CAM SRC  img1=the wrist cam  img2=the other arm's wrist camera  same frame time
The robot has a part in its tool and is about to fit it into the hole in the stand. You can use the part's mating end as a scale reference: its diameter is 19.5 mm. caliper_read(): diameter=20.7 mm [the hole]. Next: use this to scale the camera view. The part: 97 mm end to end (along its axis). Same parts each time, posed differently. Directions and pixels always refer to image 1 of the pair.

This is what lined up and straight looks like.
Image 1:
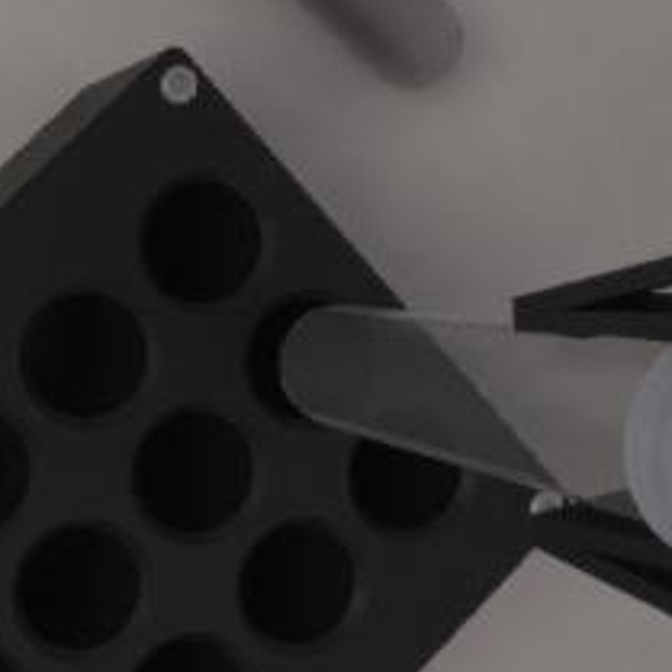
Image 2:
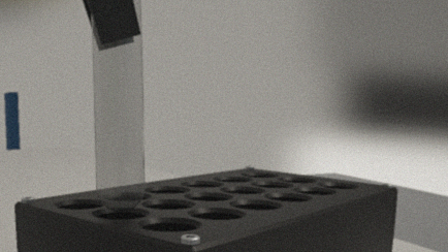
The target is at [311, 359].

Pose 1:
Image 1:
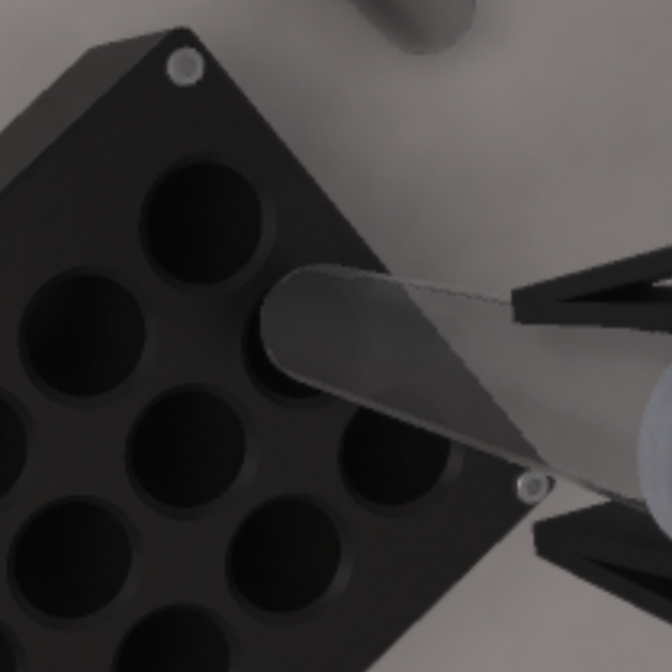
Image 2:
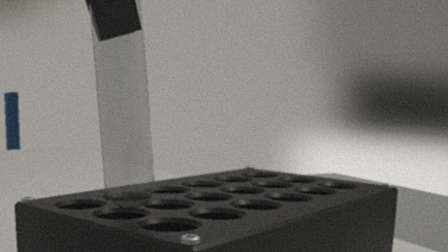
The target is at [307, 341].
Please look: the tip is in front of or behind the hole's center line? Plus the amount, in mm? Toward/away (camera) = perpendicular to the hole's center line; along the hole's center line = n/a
In front, 6 mm

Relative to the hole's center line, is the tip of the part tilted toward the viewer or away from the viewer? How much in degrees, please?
Toward, 3°

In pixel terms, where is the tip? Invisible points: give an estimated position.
[293, 316]

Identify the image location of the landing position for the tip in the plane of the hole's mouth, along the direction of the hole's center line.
[285, 313]

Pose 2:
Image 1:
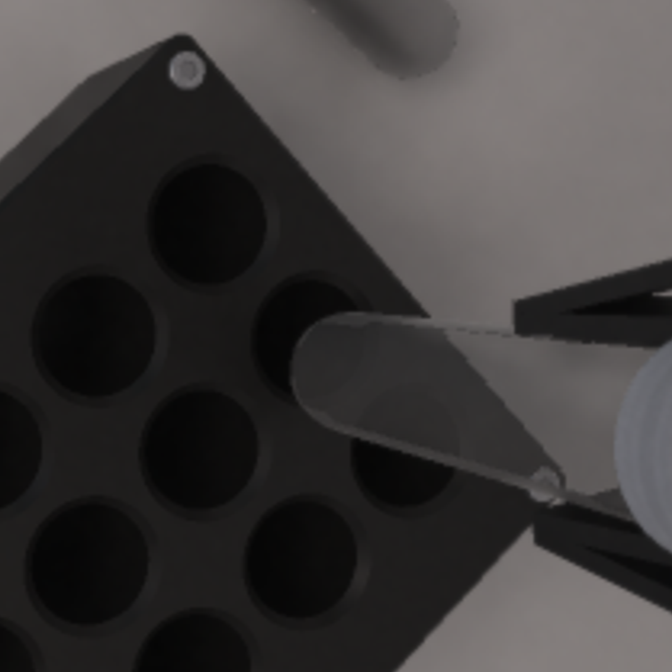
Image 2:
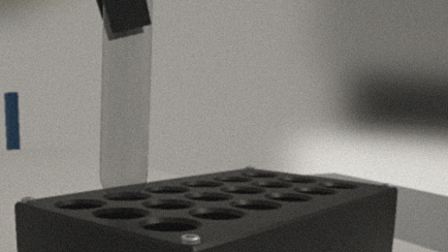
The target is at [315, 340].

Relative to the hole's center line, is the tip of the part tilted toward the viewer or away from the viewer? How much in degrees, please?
Away, 3°

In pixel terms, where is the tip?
[326, 367]

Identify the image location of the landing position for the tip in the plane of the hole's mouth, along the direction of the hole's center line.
[312, 364]

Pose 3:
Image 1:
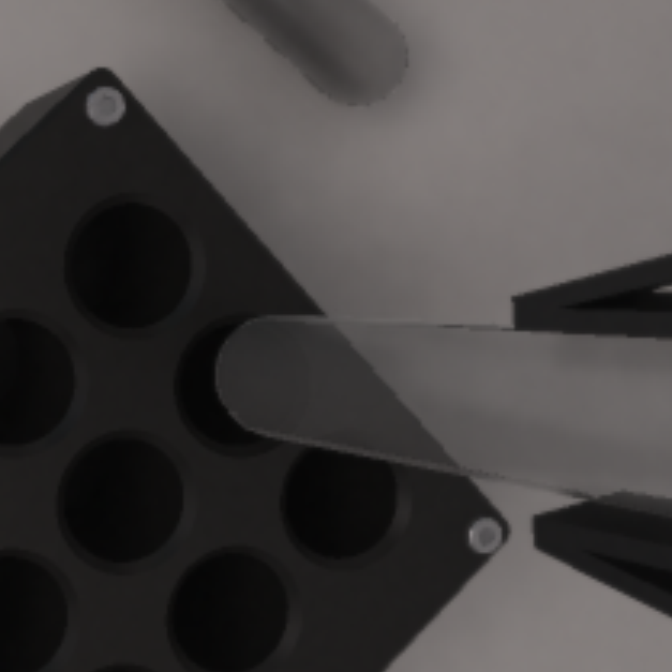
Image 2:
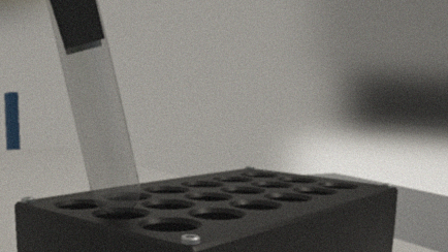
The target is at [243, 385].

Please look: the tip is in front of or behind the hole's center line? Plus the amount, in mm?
In front, 1 mm

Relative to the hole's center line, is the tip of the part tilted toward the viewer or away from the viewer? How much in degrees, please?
Toward, 11°

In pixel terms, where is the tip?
[243, 371]

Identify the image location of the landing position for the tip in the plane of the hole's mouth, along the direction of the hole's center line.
[242, 371]

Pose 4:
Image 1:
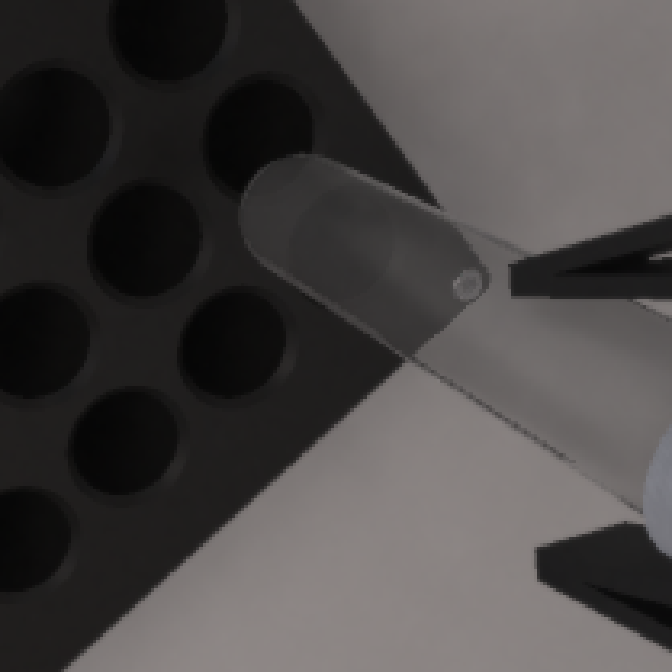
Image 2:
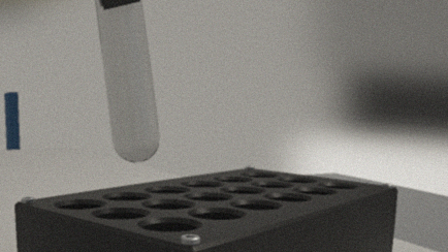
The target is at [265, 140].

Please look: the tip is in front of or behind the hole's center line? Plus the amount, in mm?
In front, 5 mm

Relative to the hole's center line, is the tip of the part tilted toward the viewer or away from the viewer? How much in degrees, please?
Toward, 8°

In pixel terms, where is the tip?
[271, 198]

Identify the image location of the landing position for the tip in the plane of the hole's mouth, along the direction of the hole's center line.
[223, 178]

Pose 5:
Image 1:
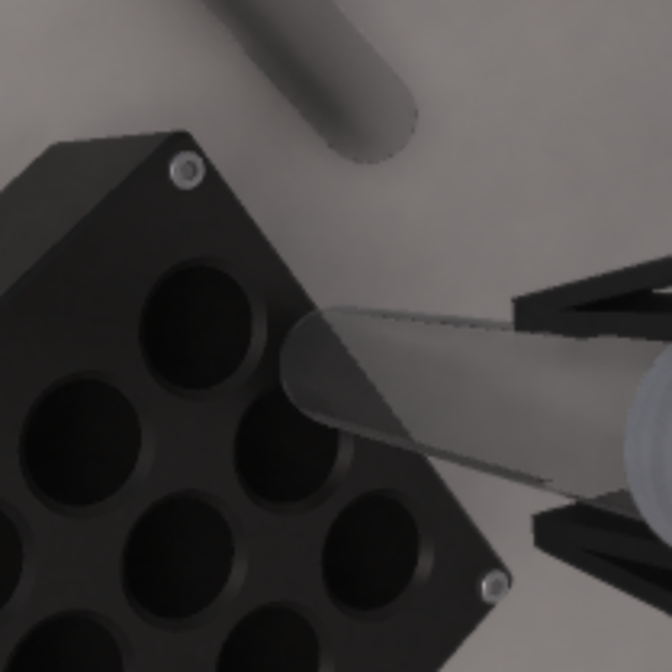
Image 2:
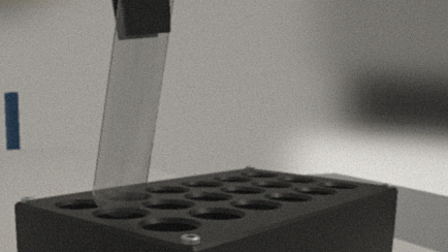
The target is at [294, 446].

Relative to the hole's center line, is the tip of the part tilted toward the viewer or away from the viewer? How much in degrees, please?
Away, 10°

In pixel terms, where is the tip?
[314, 360]

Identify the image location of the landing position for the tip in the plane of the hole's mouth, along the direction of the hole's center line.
[306, 358]
